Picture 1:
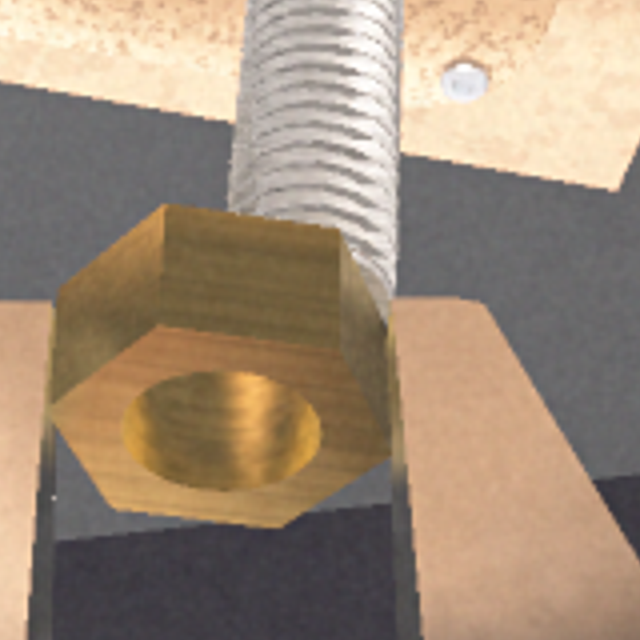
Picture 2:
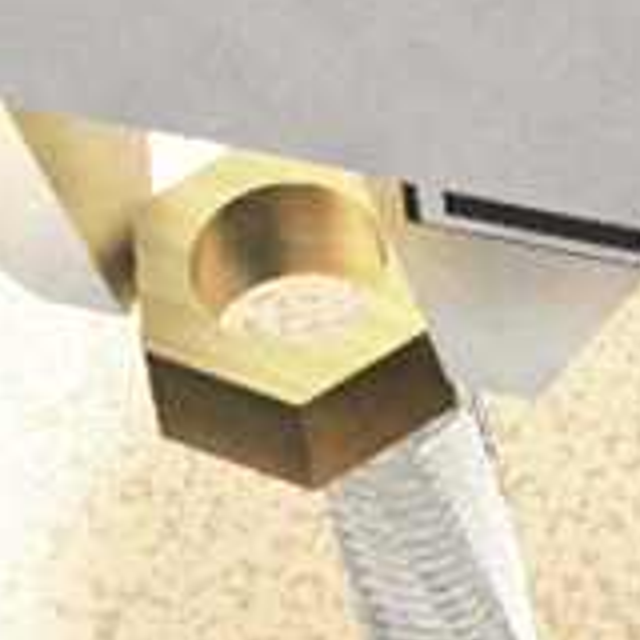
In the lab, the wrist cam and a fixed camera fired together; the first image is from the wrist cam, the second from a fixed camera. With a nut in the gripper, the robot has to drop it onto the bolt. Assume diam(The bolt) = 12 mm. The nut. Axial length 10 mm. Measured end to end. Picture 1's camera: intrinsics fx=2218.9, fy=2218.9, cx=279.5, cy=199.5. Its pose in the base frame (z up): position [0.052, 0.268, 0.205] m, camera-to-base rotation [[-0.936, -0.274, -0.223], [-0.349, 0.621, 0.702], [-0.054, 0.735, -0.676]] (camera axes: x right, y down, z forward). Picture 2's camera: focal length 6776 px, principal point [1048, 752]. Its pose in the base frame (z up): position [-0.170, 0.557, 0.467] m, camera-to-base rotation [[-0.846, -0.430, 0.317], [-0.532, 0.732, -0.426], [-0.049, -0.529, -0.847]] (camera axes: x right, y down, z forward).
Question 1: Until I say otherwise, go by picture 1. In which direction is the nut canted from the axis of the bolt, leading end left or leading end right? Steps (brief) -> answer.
Leading end at [225, 308]
10 mm back along its center line: [221, 430]
If it were straight, that would be at [214, 430]
The difference has a component of 6.7 px right
At about 15.92 px/mm, that's 6.7 / 15.92 = 0.4 mm
Its tail end leans asin(0.4 / 10) = 2° that way, so its leading end points left
=> left
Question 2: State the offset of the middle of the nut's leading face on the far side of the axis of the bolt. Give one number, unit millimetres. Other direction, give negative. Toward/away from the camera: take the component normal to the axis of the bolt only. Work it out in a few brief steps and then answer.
Picture 1: leading end at [225, 308], bolt at [307, 303]
Picture 2: leading end at [304, 353], bolt at [386, 369]
Let g be the gap along the axis, d the offset away from picture 1's camera, and s the offset to the right in picture 1
s ≈ -5.3 mm
In picture 1 it looks 0.6 mm out along the axis: 0.77 g + 0.64 d + 0.02 s = 0.6
In picture 2 it looks 2.1 mm out along the axis: 0.59 g - 0.71 d - 0.38 s = 2.1
Solving: g = 0.6 mm, d = 0.4 mm
=> 0.4
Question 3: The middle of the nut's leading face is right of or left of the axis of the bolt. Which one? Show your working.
Leading end at [225, 308], bolt at [307, 303]
Gap along the axis ≈ 0.6 mm
Pushed straight on, it lands at [226, 301]
Its miss has a component of 81.0 px left
Scale that way ≈ 15.15 px/mm
Offset = 81.0 / 15.15 = 5.3 mm
=> left
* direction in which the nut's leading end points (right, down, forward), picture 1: [0.01, -0.73, 0.68]
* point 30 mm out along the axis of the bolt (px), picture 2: [321, 84]
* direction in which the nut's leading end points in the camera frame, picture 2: [0.01, 0.52, 0.85]
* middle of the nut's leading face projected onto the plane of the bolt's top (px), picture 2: [305, 359]
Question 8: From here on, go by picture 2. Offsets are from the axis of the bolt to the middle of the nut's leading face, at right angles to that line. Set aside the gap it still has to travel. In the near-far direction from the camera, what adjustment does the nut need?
Move it nearer the camera.
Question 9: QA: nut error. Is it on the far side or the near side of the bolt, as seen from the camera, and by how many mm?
Far side, 2.2 mm
